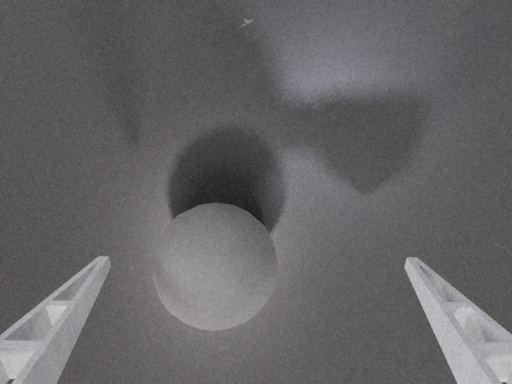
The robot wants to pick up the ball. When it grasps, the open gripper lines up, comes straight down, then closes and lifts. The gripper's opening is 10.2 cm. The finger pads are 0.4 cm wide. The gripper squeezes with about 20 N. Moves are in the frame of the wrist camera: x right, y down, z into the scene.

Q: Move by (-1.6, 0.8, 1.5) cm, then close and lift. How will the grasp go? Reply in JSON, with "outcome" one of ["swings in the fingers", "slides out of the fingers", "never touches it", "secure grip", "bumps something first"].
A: {"outcome": "secure grip"}
